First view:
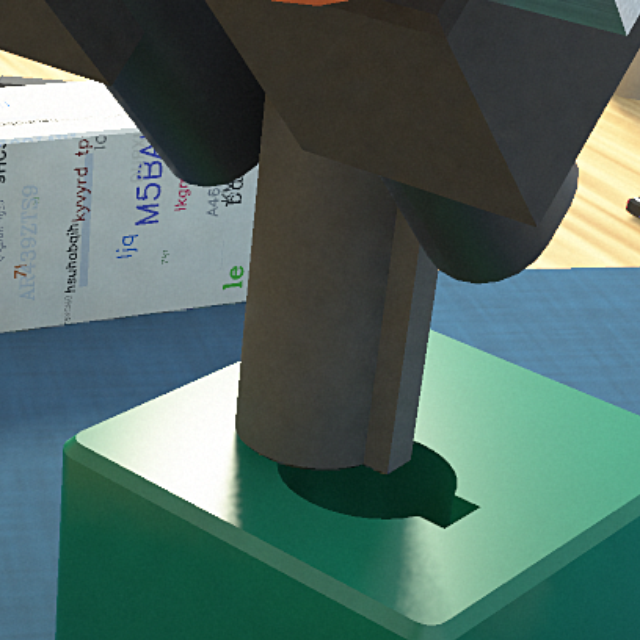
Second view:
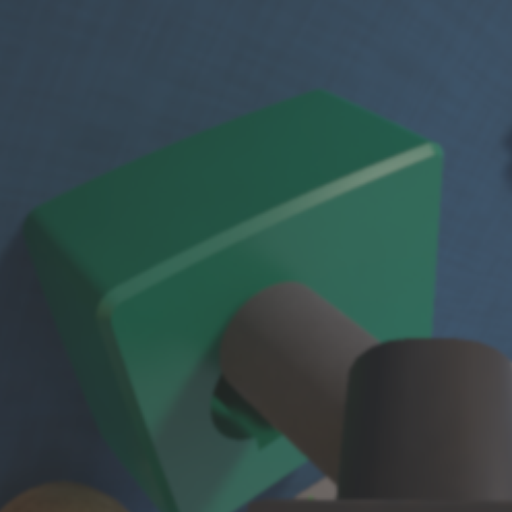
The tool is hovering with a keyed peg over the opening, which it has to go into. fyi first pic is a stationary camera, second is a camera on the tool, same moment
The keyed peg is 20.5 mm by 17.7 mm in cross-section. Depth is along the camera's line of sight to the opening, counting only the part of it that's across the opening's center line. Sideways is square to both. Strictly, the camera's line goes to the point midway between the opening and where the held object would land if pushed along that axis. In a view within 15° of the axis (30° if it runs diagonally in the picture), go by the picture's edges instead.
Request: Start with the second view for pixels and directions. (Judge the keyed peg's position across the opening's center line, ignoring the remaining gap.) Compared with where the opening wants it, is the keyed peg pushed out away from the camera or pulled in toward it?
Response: Pulled in

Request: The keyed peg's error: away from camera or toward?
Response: Toward the camera.

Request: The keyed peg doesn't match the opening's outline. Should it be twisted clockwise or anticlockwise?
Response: clockwise

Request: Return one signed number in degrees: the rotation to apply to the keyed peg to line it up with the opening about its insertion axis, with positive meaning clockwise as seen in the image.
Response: 3.1

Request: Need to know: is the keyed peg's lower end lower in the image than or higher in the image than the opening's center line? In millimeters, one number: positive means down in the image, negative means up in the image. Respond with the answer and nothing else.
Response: -5.9

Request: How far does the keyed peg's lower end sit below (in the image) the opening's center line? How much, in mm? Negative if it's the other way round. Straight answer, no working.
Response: -5.9
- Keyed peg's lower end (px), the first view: [312, 433]
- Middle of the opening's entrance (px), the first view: [366, 471]
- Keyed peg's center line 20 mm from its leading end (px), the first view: [331, 272]
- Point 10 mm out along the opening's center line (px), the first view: [377, 391]
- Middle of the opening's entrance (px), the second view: [265, 386]
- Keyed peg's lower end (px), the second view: [269, 335]
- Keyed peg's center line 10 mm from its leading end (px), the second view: [311, 371]
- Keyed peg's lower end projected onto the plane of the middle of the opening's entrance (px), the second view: [268, 334]
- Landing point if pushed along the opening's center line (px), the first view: [312, 435]
